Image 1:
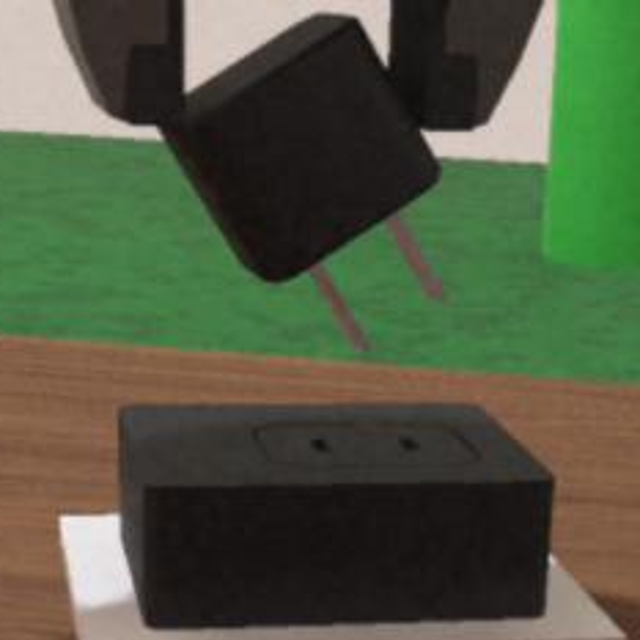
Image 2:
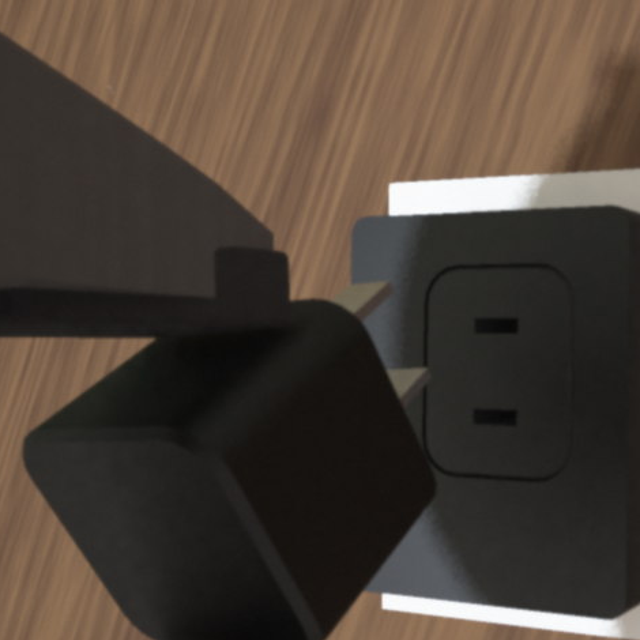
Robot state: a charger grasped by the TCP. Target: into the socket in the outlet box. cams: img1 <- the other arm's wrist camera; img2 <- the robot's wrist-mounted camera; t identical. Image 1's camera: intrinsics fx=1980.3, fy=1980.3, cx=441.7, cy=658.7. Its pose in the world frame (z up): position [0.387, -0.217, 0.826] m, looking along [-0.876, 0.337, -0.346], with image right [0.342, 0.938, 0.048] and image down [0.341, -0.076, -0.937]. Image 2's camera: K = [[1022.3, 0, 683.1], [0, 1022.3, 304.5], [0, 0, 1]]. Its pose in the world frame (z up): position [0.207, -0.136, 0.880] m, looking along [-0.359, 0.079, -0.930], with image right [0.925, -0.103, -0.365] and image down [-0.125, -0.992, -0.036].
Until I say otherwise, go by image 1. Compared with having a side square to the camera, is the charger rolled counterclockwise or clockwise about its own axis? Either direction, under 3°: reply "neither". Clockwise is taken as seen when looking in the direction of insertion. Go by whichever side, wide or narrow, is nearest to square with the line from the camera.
Counterclockwise
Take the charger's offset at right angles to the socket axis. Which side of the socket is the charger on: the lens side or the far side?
the far side
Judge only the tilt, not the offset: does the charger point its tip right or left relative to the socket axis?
Right
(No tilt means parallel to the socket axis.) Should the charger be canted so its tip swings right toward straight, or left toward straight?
Left
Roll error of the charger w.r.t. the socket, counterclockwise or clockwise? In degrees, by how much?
Counterclockwise, 3.9°
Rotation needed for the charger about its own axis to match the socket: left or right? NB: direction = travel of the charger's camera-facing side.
Left
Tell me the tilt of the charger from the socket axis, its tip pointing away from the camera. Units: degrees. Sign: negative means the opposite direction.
+8.0
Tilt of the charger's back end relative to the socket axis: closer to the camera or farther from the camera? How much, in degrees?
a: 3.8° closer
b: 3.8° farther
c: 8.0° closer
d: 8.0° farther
c
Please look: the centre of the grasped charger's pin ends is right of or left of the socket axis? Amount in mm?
Right, 4 mm
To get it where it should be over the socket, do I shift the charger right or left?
left
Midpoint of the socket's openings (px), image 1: (364, 444)
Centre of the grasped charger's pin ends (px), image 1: (400, 323)
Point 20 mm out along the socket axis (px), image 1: (370, 301)
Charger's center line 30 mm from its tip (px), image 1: (289, 134)
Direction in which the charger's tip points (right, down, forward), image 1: [0.48, 0.77, 0.42]
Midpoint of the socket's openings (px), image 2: (495, 371)
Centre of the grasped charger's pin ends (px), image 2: (392, 330)
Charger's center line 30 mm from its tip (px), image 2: (235, 484)
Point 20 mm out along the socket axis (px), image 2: (406, 375)
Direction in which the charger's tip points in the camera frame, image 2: [0.31, -0.51, 0.81]
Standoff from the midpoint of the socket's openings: 16 mm
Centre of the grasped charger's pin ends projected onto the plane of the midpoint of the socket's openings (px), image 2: (464, 331)
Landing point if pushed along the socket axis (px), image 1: (395, 435)
